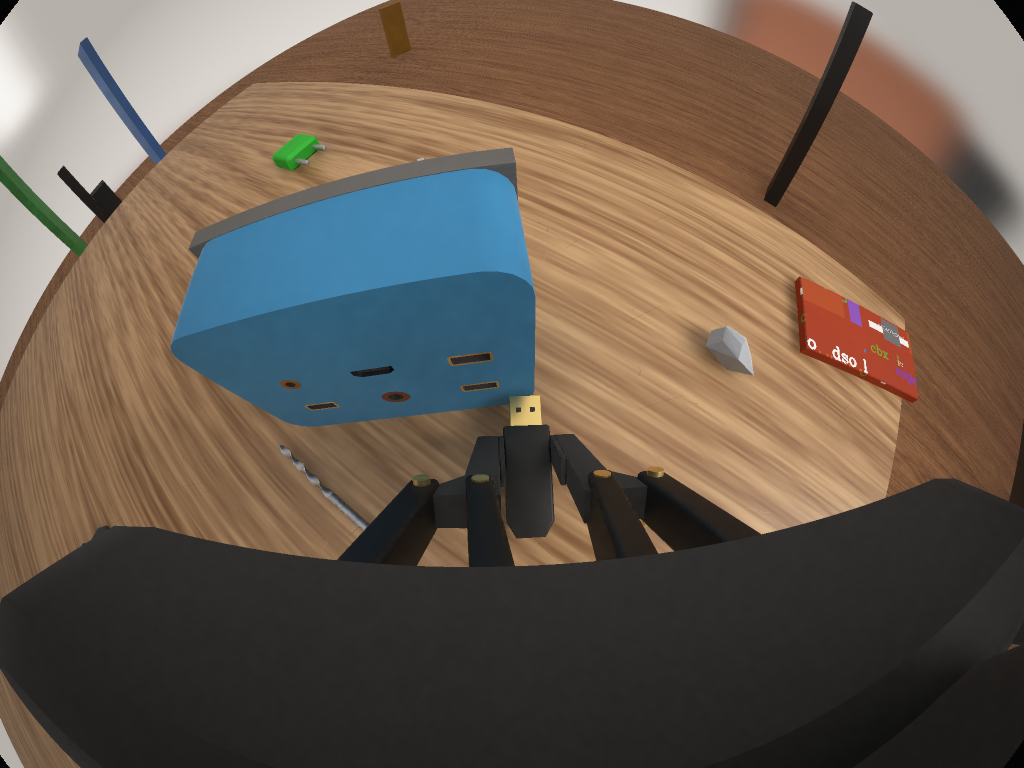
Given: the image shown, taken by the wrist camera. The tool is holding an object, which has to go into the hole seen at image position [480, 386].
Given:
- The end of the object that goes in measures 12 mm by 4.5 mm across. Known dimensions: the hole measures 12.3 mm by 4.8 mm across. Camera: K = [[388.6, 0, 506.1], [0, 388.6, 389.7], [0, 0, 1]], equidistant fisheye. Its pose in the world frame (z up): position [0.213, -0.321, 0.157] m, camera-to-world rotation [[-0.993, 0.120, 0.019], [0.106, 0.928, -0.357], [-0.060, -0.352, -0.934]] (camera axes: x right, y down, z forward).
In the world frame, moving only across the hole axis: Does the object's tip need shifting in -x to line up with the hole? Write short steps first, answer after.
Move right ≈ -16.3 mm, along [-1.00, 0.00, -0.03]
Move away from the camera ≈ -9.4 mm, along [0.03, 0.00, -1.00]
x: -16.3 × -1.0 + -9.4 × 0.03 = 16.0 mm
So: No

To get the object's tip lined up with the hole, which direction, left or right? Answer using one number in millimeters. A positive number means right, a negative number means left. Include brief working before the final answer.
Leading end at (524,396), hole at (480,386)
Gap along the axis ≈ 2.5 mm
Pushed straight in, it lands at (523,390)
Its miss has a component of 42.8 px right
Scale that way ≈ 2.63 px/mm
Offset = 42.8 / 2.63 = 16.3 mm
So: -16.3

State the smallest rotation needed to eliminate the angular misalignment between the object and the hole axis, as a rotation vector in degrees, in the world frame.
[5, 0, 4]

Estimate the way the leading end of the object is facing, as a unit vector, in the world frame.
[-0.07, -0.99, 0.08]

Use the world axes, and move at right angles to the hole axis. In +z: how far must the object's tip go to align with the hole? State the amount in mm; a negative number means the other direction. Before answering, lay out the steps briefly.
Move right ≈ -16.3 mm, along [-1.00, 0.00, -0.03]
Move away from the camera ≈ -9.4 mm, along [0.03, 0.00, -1.00]
z: -16.3 × -0.03 + -9.4 × -1.0 = 9.9 mm
So: 9.9

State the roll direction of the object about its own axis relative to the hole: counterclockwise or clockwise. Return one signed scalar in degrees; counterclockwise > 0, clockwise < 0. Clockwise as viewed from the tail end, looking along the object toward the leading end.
-4

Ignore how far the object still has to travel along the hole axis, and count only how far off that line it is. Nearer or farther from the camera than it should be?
farther

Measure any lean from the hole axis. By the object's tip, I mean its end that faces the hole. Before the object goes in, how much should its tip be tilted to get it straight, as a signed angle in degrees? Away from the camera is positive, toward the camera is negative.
+5°

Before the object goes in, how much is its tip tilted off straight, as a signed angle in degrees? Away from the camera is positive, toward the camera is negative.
-5°

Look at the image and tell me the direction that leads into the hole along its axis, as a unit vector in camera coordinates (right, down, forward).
[-0.11, -0.93, 0.36]

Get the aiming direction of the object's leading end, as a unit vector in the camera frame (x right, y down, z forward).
[-0.04, -0.96, 0.28]
